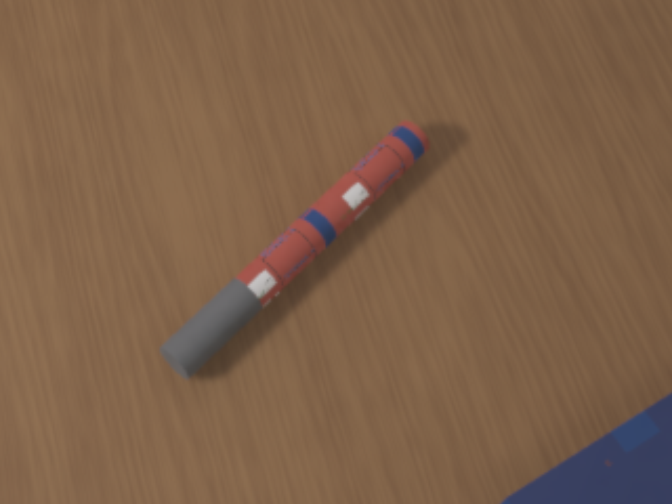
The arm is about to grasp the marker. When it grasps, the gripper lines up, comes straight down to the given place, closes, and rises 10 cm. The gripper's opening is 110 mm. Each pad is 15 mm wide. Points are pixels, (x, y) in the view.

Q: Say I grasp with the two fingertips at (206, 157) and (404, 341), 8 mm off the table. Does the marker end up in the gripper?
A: Yes.
